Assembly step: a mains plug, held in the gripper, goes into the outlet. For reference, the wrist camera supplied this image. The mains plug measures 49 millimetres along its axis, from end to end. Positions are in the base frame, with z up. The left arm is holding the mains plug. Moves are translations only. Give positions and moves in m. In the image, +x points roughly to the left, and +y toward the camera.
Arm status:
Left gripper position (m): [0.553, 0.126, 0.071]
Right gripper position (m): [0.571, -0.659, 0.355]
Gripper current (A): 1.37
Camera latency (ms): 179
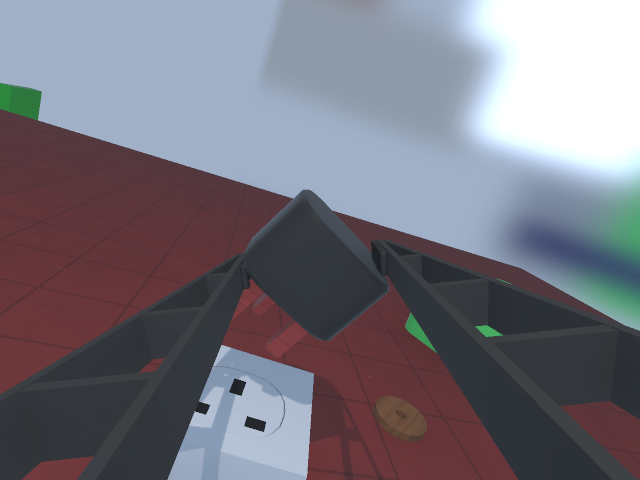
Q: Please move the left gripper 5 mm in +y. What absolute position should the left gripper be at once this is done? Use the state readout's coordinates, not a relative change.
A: [0.553, 0.131, 0.071]
